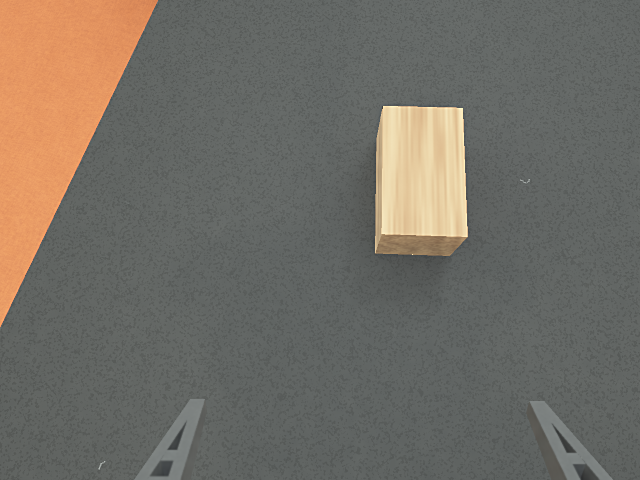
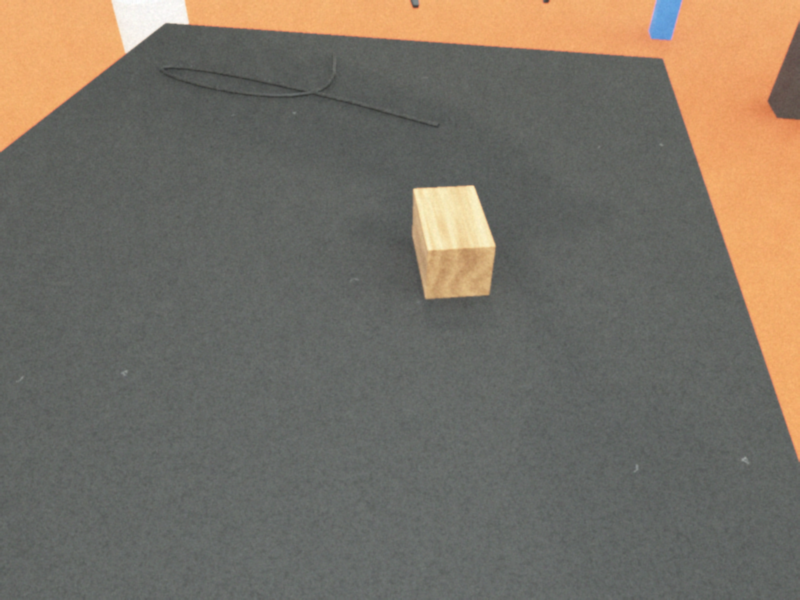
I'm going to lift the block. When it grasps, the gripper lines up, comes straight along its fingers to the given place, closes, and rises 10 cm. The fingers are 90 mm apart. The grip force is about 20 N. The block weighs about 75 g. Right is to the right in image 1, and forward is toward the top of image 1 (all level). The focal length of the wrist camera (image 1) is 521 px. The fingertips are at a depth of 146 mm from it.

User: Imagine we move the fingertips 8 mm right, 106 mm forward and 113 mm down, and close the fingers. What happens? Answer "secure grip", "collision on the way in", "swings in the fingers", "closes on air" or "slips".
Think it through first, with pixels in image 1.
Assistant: Open fingertips: [279, 192] and [445, 192]
Their height above the table: 26 mm
Way in: a finger hits the block at [453, 213].
Answer: collision on the way in

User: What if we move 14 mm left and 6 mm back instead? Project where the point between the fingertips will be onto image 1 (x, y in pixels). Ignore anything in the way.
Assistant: [314, 428]
